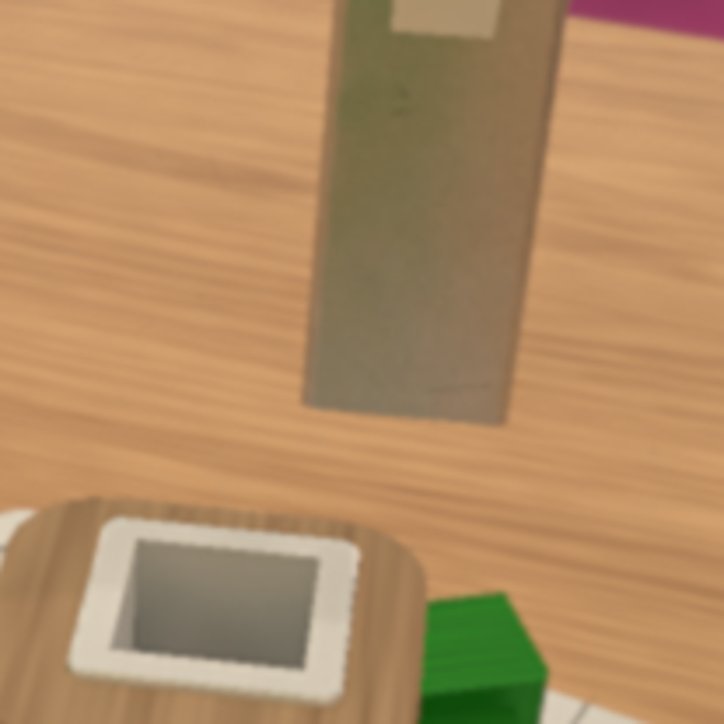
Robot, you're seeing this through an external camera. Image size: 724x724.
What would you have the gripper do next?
Shift the held workpiece 0.0173 m left and 0.0027 m to the near side. Then slide it straight in.
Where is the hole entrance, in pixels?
(217, 602)
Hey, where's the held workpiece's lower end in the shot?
(408, 364)
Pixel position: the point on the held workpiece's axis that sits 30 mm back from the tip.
(440, 82)
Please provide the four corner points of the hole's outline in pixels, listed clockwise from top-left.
(136, 538), (320, 557), (304, 671), (109, 649)
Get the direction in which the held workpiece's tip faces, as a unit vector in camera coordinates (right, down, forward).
[-0.01, 0.79, 0.61]
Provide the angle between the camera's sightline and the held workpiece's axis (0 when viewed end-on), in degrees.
59°
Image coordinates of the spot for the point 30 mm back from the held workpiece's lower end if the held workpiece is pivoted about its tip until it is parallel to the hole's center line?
(440, 82)
